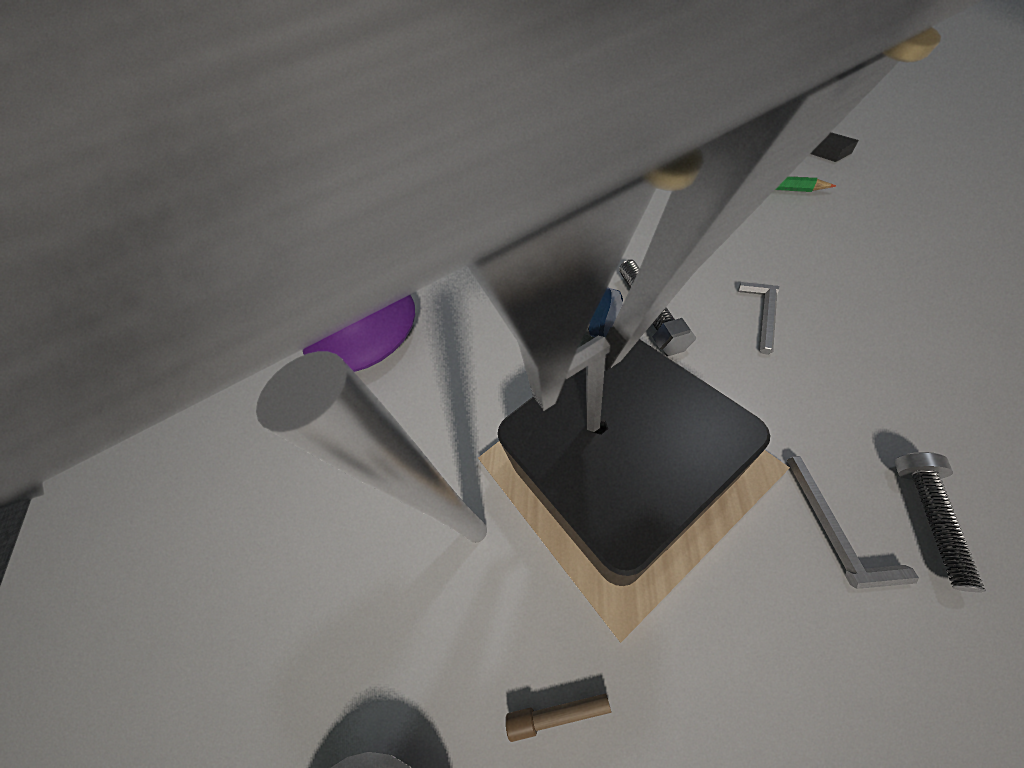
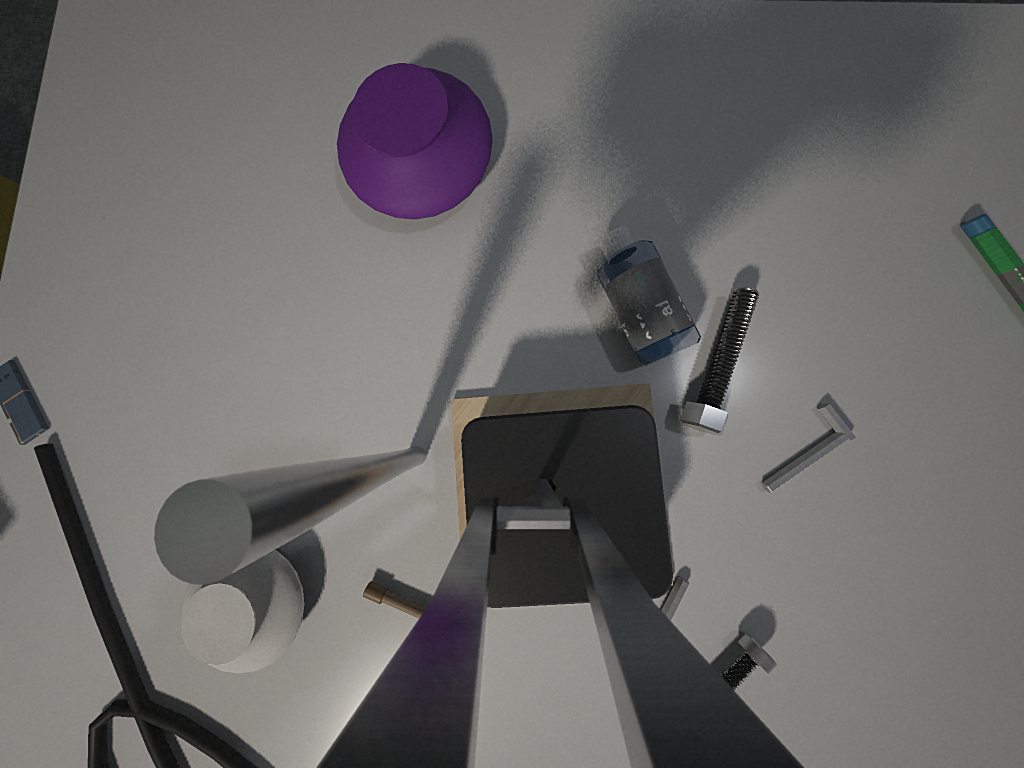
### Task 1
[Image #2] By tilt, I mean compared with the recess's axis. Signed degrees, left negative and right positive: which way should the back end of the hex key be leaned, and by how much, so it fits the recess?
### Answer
-3°
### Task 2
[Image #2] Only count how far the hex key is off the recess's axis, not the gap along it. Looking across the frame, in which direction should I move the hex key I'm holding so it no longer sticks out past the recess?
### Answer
To the right.
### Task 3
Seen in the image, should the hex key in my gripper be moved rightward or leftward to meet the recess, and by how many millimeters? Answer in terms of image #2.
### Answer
Rightward, 2.2 mm
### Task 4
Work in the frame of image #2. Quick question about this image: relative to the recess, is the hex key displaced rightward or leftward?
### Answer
It's displaced leftward.
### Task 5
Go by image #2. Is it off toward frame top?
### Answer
Yes
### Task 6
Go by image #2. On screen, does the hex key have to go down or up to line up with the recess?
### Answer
Down
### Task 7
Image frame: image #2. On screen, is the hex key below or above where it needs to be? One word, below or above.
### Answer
above
